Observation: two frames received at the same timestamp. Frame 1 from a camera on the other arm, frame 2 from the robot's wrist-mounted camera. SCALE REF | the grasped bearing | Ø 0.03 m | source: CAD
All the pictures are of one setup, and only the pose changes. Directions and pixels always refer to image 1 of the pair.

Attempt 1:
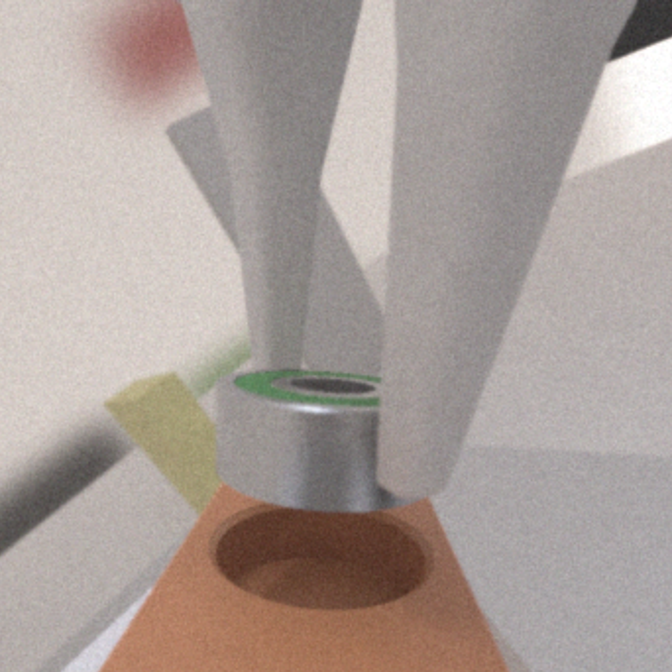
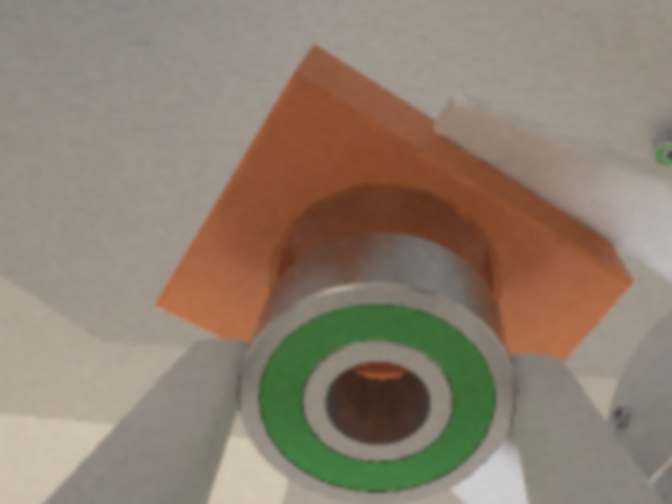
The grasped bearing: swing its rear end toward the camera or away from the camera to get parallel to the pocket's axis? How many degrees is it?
0 deg

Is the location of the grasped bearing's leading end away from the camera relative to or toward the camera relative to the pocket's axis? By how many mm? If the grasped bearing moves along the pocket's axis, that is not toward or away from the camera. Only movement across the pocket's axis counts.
0 mm

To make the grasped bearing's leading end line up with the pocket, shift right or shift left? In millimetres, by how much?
0 mm

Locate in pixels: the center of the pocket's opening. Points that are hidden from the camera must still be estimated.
(322, 542)

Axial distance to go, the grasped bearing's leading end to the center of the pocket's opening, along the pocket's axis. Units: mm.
12 mm

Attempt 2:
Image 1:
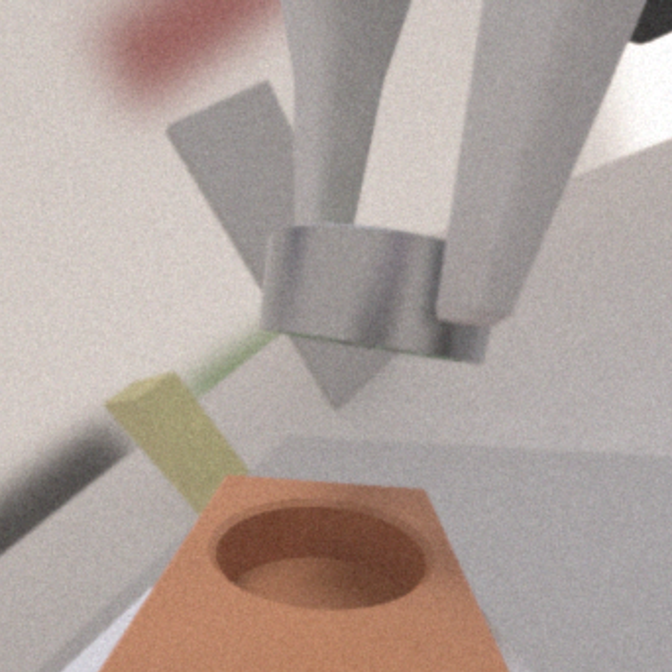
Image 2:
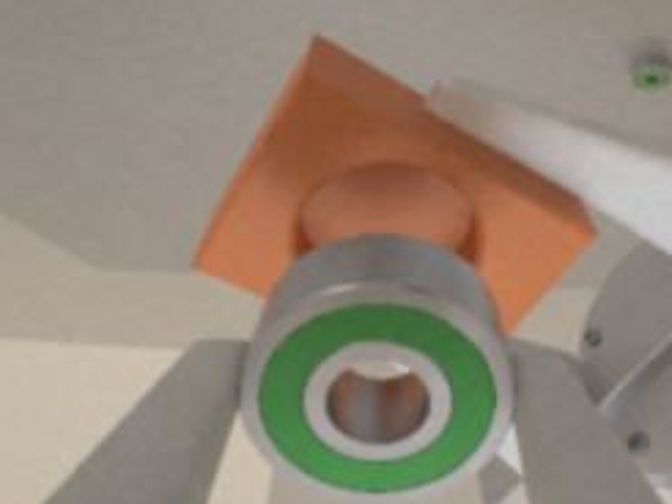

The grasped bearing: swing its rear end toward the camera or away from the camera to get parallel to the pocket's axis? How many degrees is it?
6 deg toward

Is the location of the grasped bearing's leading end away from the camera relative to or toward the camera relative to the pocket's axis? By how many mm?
4 mm away

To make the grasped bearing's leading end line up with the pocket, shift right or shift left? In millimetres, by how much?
4 mm left

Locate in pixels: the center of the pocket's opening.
(322, 542)

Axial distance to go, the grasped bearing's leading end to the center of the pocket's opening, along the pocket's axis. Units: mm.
28 mm

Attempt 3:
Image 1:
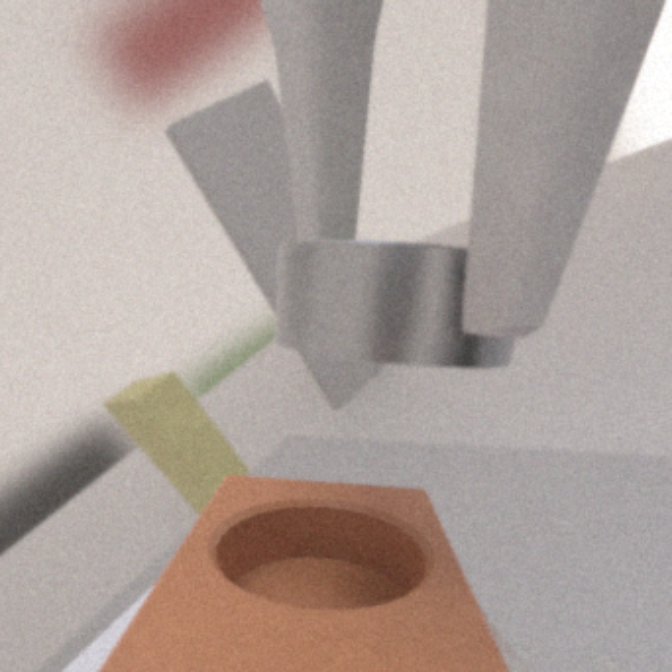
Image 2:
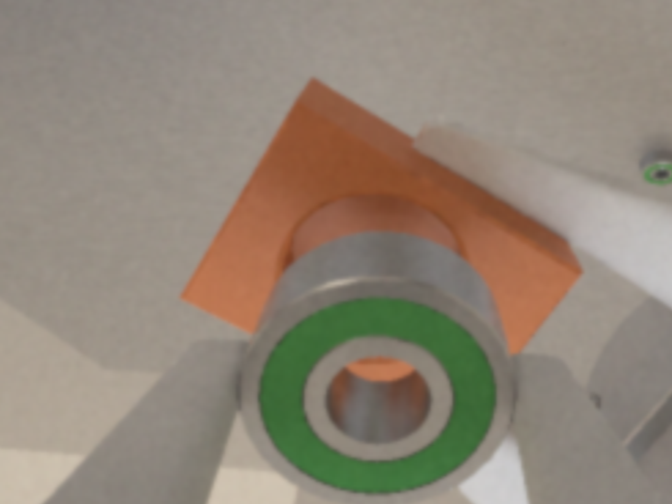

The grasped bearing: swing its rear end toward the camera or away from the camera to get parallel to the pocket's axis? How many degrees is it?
0 deg

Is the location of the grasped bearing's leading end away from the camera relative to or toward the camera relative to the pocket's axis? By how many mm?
2 mm away

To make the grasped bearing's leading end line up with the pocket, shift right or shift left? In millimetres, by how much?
7 mm left

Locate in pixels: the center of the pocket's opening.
(322, 542)

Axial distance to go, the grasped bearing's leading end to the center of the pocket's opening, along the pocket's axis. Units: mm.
28 mm
